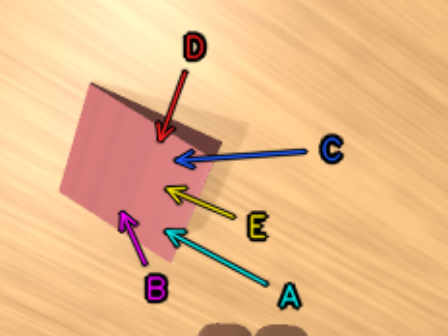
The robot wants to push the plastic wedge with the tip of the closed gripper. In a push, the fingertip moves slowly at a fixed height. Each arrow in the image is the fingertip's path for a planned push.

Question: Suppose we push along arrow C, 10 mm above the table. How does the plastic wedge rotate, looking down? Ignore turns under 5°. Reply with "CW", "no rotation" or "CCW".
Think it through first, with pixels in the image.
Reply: The push goes from [304, 151] to [177, 160].
In the image, it goes mostly left.
The center of mass is at [152, 179].
The push's line passes above the center of mass.
Pushing left, above the center of mass, turns it counterclockwise.
Answer: CCW
